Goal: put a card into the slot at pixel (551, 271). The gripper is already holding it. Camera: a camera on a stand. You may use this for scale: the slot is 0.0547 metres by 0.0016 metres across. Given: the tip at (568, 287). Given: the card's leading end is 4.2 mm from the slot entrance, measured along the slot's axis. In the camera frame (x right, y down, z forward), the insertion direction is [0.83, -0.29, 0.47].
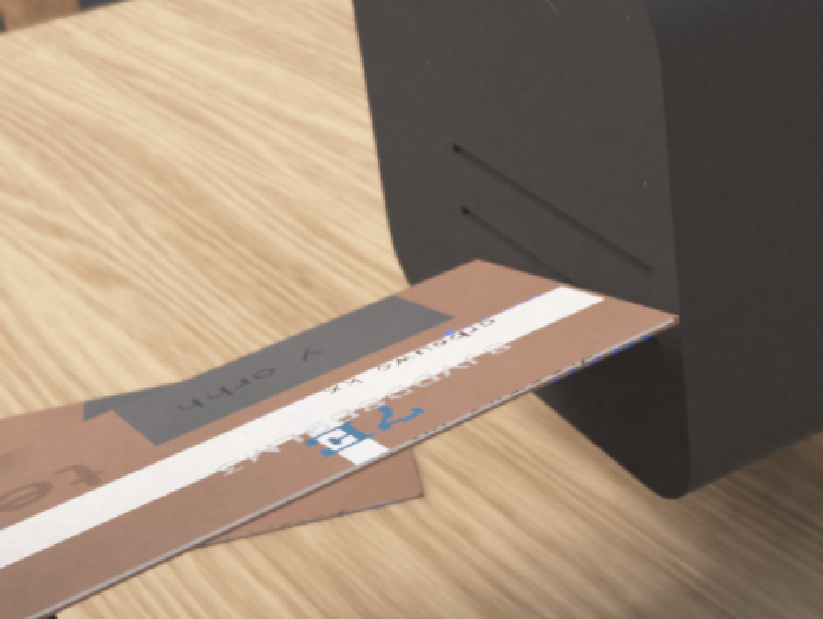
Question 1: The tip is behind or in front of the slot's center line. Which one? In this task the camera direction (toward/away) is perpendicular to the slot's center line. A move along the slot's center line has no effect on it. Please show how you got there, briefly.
Tip at (568, 287), slot at (551, 271)
Gap along the axis ≈ 4.2 mm
Pushed straight in, it lands at (595, 277)
Its miss has a component of 39.6 px toward the viewer
Scale that way ≈ 3.06 px/mm
Offset = 39.6 / 3.06 = 12.9 mm
=> In front
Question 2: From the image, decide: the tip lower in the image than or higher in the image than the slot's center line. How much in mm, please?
Lower, 2.9 mm
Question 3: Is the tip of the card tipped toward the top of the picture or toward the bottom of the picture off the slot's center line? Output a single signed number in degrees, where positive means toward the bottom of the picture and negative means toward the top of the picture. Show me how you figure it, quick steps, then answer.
Tip at (568, 287)
50 mm back along its center line: (216, 440)
If it were straight, that would be at (209, 421)
The difference has a component of 20.7 px toward the bottom of the picture
At about 8.45 px/mm, that's 20.7 / 8.45 = 2.4 mm
Its rear end leans asin(2.4 / 50) = 3° that way, so its tip points toward the top of the picture
=> -3
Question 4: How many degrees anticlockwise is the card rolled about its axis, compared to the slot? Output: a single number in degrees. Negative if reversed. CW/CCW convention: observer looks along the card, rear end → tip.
13
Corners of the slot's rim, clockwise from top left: (463, 206), (655, 338), (656, 349), (464, 215)
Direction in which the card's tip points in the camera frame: [0.81, -0.34, 0.47]
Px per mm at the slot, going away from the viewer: 2.9
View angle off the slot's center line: 66°
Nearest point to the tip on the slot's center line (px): (525, 280)
